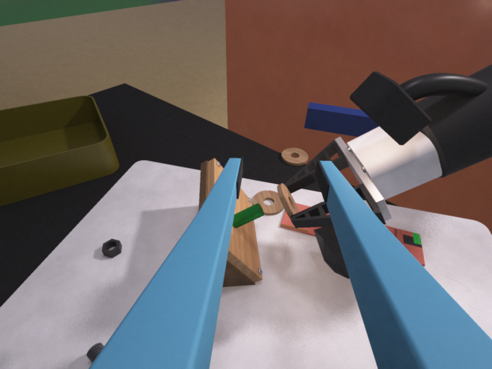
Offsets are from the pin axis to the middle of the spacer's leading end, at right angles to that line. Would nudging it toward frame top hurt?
No
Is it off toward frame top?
No
